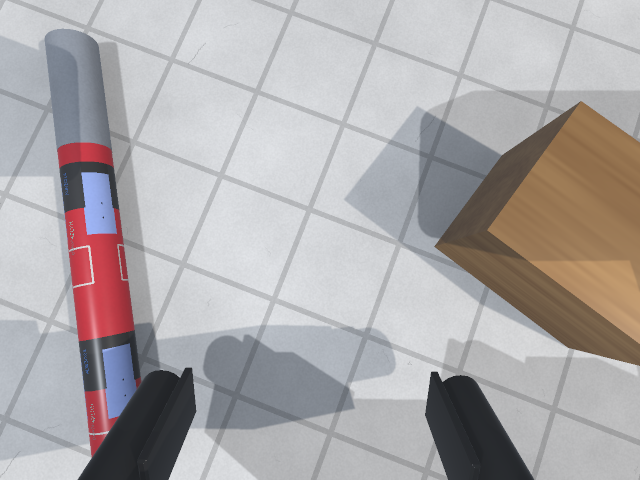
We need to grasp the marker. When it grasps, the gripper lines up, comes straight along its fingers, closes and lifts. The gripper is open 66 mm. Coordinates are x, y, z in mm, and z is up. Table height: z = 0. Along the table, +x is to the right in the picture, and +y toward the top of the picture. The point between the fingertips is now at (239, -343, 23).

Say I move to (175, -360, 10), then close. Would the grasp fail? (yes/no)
no

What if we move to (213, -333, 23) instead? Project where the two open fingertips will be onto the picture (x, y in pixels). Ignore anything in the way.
(105, 352) and (336, 356)
